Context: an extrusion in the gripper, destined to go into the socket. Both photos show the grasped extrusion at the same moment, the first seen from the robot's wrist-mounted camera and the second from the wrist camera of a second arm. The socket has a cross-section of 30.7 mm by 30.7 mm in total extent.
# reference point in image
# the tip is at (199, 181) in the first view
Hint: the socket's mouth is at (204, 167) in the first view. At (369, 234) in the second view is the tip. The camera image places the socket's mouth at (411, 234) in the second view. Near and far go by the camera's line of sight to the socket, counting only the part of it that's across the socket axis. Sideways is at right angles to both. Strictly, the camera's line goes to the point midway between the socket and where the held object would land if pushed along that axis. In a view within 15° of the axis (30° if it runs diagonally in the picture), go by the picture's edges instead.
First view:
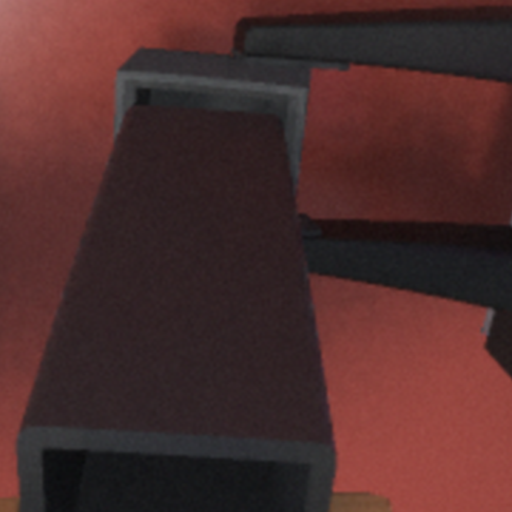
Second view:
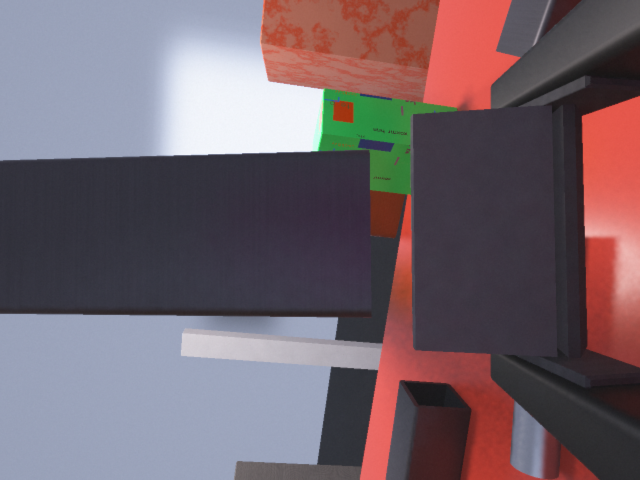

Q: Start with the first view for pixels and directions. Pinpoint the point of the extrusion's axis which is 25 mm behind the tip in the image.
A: (195, 229)
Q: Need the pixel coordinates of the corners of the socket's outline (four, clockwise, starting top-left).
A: (133, 89), (287, 104), (272, 243), (127, 228)
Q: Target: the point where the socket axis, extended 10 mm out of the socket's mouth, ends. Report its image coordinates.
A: (197, 183)
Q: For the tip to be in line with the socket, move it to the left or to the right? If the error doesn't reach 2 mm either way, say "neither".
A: neither
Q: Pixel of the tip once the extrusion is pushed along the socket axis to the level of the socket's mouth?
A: (205, 167)
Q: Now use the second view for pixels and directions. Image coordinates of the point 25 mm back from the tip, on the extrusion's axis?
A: (251, 235)
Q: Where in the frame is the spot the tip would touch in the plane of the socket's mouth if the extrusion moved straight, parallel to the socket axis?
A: (411, 234)
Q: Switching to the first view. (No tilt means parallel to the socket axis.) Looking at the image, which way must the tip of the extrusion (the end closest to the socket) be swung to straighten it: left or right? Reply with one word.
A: right
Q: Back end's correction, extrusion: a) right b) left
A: b
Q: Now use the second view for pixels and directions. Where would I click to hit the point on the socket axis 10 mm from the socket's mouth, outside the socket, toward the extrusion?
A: (362, 234)
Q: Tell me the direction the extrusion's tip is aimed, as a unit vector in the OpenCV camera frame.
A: [0.99, -0.01, -0.10]
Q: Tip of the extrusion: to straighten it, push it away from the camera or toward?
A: Toward
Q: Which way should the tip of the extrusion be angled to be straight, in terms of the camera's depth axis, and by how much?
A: Toward the camera, 6°
